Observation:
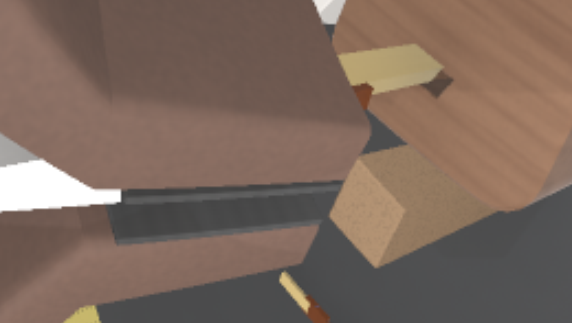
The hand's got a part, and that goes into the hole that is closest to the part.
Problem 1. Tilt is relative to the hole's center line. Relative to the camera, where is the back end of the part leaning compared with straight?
Away from the camera
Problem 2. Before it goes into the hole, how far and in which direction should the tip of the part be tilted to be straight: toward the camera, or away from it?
2.8° away from the camera
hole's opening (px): (430, 78)
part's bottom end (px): (426, 64)
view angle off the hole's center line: 35.8°
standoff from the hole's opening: 1.2 mm
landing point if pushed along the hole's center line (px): (431, 64)
